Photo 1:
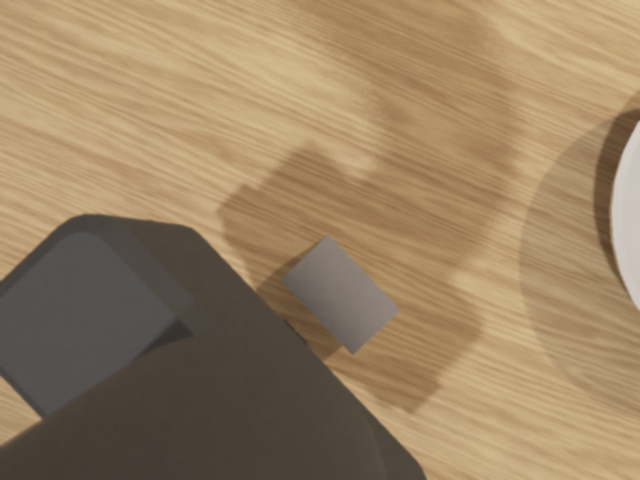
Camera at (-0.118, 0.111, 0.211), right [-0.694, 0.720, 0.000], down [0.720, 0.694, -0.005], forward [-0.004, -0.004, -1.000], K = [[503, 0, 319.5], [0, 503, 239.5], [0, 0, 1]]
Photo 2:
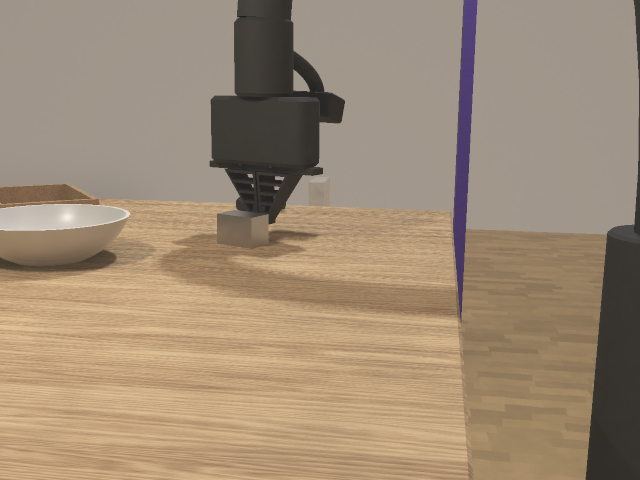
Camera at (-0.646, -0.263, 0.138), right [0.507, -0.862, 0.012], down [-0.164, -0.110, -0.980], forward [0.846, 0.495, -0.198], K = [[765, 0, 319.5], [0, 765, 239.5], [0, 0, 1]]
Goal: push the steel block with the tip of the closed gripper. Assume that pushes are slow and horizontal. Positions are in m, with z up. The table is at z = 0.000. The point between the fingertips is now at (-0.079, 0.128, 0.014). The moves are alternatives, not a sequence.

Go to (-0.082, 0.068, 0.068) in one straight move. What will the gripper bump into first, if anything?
Nothing

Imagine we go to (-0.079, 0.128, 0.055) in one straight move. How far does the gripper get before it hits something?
All the way

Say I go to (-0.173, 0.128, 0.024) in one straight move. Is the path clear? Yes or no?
No
